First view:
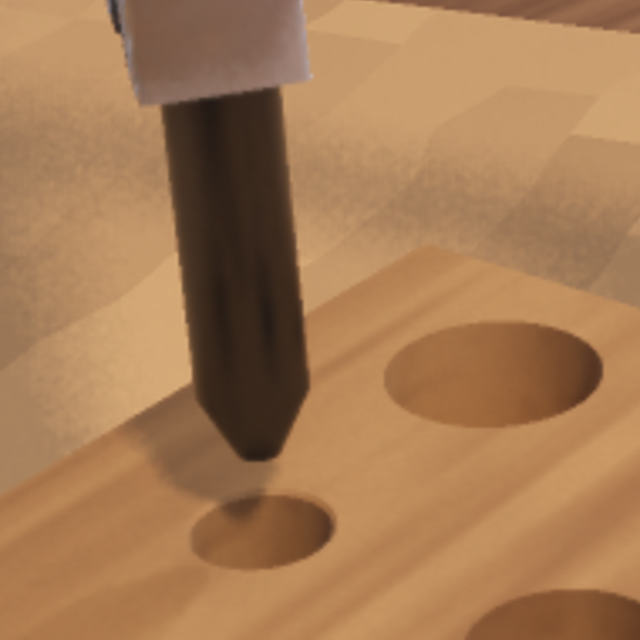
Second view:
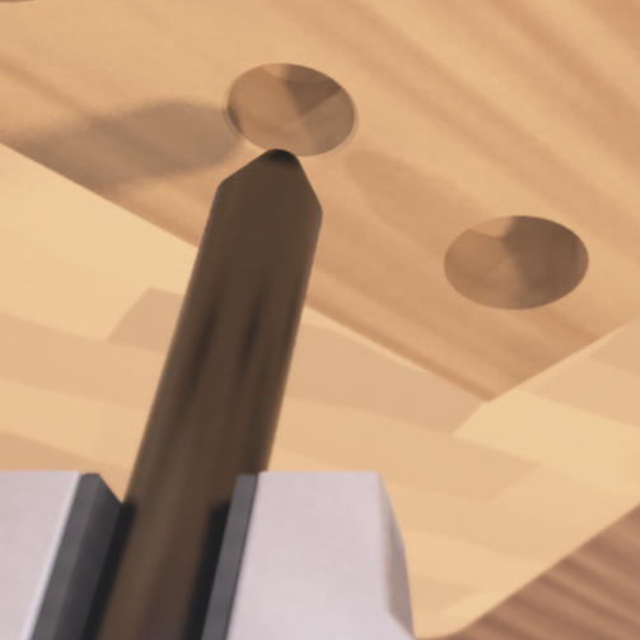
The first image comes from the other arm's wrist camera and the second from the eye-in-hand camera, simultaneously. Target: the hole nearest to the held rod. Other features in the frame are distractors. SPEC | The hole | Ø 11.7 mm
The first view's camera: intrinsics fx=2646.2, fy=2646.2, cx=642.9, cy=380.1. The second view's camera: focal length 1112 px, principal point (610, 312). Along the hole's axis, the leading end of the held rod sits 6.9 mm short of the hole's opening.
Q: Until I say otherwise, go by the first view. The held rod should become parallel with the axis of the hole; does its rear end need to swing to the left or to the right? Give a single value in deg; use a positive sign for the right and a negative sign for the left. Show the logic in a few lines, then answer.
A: Tip at (259, 452)
20 mm back along its center line: (234, 219)
If it were straight, that would be at (236, 228)
The difference has a component of 1.1 px to the left
At about 13.11 px/mm, that's 1.1 / 13.11 = 0.1 mm
Its rear end leans asin(0.1 / 20) = 0° that way
Answer: 0
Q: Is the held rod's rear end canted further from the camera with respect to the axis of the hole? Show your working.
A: If it were straight, the held rod would be seen about 60° from end-on
It's seen about 65° from end-on
Its rear end leans 65 - 60 = 5° further from the camera, so its tip points nearer to the camera
Answer: Yes
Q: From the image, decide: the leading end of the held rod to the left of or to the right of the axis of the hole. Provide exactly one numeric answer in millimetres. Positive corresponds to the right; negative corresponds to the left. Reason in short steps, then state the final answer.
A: Tip at (259, 452), hole at (261, 528)
Gap along the axis ≈ 6.9 mm
Pushed straight in, it lands at (267, 525)
Its miss has a component of 6.5 px to the right
Scale that way ≈ 12.38 px/mm
Offset = 6.5 / 12.38 = 0.5 mm
Answer: 0.5
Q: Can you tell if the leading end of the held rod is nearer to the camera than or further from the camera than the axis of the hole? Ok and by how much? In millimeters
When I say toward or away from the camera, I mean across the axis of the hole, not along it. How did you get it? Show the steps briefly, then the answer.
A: The first view: tip at (259, 452), hole at (261, 528)
The second view: tip at (280, 163), hole at (291, 115)
Let g be the gap along the axis, d the offset away from the first view's camera, and s the offset to the right in the first view
s ≈ 0.5 mm
In the first view it looks 6.1 mm out along the axis: 0.85 g + 0.53 d = 6.1
In the second view it looks -0.4 mm across the axis (right is positive): -0.98 d - 0.2 s = -0.4
Solving: g = 7.0 mm, d = 0.3 mm
Answer: Further, 0.3 mm
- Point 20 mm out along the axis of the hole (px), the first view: (238, 311)
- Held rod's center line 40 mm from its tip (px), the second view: (174, 577)
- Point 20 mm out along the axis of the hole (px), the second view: (272, 278)
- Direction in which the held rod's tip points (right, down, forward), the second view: [0.00, -0.79, 0.62]
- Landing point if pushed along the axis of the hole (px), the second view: (287, 111)
